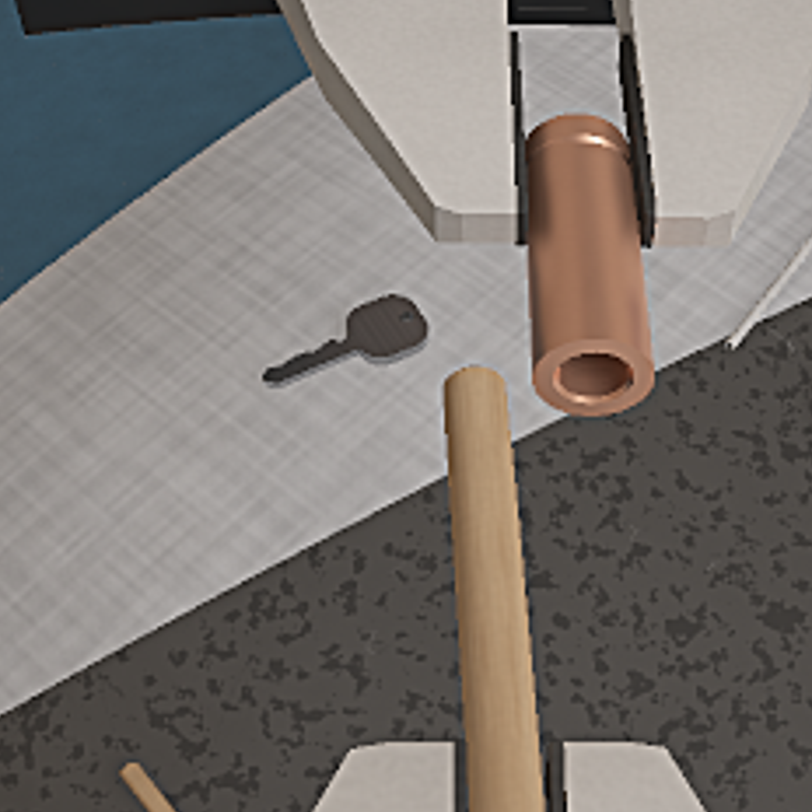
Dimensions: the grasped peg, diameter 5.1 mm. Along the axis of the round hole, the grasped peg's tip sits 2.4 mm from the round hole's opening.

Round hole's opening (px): (593, 378)
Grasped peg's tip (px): (473, 380)
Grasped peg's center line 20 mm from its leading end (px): (490, 591)
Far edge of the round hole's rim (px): (593, 400)
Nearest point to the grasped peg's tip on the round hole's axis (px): (595, 400)

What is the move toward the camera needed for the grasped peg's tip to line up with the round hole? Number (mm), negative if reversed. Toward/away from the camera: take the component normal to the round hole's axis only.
-3

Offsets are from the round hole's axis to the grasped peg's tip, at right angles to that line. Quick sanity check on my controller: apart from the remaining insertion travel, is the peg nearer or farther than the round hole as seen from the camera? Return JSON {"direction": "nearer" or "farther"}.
{"direction": "nearer"}

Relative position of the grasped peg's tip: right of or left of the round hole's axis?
Left

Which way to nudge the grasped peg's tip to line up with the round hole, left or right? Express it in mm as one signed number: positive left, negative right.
-10

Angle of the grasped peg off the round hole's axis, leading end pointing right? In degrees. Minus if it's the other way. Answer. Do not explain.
-3
